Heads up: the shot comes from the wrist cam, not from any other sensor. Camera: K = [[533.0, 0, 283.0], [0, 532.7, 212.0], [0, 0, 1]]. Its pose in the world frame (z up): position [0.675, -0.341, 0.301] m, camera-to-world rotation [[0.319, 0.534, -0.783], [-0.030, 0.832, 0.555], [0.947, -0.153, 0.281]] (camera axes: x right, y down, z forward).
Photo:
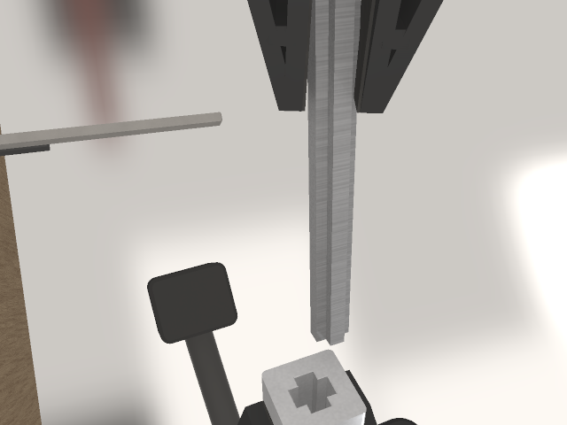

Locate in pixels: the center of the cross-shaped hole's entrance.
[312, 391]

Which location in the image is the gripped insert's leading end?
[329, 332]

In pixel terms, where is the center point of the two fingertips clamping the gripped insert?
[328, 97]

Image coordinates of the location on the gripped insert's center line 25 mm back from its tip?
[330, 251]

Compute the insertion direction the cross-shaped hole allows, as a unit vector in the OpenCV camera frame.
[0.01, 0.80, 0.60]

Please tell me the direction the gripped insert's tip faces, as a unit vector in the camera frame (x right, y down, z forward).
[0.03, 0.86, 0.51]

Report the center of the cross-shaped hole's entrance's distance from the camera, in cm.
13.2 cm

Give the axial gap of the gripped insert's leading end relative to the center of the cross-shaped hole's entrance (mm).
3

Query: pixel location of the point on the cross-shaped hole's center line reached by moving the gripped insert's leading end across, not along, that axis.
[312, 383]

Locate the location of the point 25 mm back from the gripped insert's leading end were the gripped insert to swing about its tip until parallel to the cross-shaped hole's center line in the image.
[334, 259]

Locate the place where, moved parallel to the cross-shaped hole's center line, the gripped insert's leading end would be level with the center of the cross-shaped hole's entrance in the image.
[329, 339]

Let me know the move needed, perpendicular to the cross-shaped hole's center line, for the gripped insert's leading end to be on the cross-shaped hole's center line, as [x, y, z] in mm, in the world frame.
[12.8, 1.1, -9.5]

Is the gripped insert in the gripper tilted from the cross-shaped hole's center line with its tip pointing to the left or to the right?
Right

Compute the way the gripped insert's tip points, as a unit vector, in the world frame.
[0.07, 1.00, 0.04]

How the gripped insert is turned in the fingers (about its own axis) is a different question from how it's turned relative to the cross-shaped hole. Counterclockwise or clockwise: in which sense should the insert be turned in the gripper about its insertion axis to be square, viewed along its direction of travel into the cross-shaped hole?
Clockwise

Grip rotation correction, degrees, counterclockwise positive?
-21.0°

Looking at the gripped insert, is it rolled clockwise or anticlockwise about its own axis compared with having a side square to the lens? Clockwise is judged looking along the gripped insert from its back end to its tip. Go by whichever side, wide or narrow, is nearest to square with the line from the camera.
Anticlockwise

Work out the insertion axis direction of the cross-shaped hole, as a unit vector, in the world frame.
[-0.05, 1.00, 0.06]

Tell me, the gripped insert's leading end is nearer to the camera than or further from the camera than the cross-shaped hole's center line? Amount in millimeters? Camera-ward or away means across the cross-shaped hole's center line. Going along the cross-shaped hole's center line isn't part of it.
16 mm further

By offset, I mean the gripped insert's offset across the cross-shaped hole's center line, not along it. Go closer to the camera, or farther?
Closer.

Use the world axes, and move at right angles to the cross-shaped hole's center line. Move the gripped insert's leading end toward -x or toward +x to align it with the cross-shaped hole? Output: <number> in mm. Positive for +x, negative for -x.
+13

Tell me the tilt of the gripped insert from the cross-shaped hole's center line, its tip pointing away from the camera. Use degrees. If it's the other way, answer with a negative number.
-6.3
